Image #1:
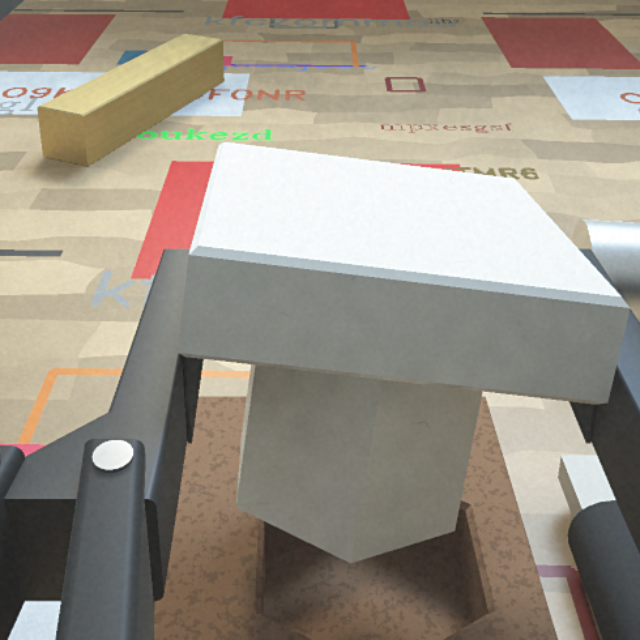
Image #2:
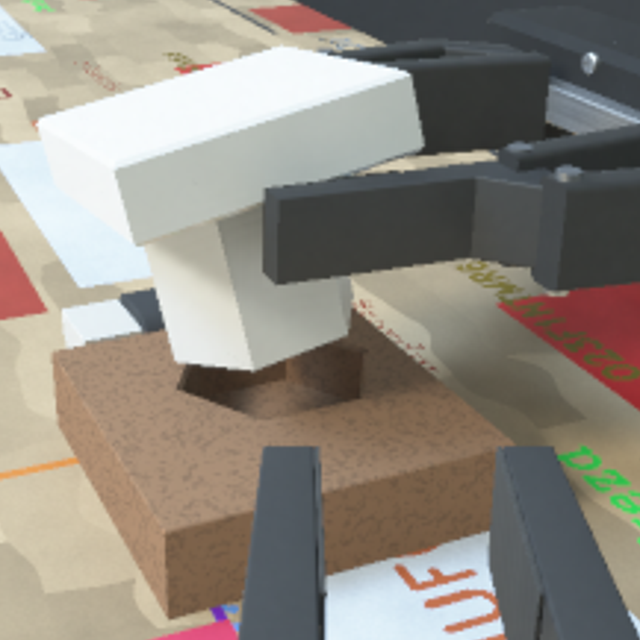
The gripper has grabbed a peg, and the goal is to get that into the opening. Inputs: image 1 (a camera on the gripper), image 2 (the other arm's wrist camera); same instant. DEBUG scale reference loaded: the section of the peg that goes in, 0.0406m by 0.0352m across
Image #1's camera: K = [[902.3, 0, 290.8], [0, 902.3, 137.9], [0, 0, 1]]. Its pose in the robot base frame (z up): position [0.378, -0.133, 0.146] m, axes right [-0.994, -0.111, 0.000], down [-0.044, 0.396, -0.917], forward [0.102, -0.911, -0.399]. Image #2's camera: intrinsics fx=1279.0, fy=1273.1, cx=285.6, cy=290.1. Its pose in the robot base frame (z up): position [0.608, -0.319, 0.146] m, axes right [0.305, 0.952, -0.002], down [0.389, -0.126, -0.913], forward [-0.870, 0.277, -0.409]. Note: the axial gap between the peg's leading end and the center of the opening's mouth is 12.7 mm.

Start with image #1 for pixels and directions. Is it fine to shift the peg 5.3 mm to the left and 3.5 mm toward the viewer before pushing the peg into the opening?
Not yet. That move goes the wrong way. Swing the peg's upper end 7° to the left and 11° toward the viewer, pivoting on its leading end. Move the peg 5.3 mm to the right and 3.5 mm toward the viewer. Then slide it straight in.
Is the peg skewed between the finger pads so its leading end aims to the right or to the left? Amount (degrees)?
Left, 8°
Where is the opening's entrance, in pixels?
x=369, y=554
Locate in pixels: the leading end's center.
x=341, y=480
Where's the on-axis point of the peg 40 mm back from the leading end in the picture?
x=378, y=261
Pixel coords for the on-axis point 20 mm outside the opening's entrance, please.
x=374, y=464
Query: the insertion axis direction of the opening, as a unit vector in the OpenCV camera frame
[0.00, 0.92, 0.40]
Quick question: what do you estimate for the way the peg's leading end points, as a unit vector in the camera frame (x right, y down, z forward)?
[-0.13, 0.96, 0.23]
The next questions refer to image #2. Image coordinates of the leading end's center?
x=266, y=327
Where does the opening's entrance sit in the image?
x=275, y=368
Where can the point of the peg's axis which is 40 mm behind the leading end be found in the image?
x=221, y=142
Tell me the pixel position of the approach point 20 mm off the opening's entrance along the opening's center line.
x=274, y=283
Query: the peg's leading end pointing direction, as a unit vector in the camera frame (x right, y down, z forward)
[0.21, 0.91, 0.35]
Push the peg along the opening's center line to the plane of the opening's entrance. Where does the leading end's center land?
x=267, y=382
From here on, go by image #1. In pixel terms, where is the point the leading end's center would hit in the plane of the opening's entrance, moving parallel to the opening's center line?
x=340, y=536
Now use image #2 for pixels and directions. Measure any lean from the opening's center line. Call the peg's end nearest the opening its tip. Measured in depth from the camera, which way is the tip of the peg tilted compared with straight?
Toward the camera
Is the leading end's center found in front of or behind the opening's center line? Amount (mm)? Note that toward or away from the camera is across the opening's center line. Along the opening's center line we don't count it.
In front, 6.1 mm
